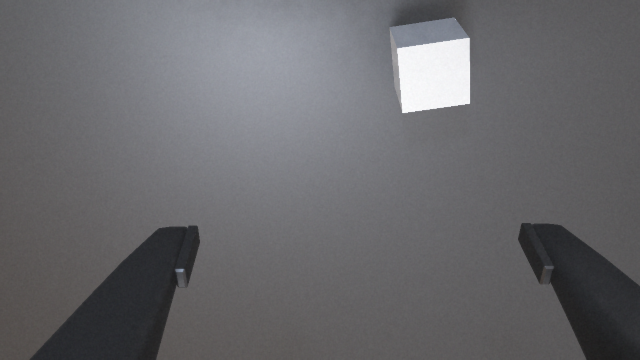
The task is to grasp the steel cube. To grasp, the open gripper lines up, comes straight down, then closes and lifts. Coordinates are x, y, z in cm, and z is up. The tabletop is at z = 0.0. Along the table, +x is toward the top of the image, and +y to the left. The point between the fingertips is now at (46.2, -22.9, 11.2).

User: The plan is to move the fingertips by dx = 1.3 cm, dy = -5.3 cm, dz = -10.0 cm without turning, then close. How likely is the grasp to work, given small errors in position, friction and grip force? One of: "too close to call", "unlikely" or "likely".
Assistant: likely

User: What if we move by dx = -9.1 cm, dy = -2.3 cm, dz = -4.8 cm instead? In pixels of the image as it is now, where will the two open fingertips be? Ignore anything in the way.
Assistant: (302, 340) and (497, 338)

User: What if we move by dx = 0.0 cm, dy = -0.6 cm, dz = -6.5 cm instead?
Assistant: (251, 118) and (479, 116)

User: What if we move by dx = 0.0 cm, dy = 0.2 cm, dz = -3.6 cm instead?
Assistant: (213, 160) and (476, 158)
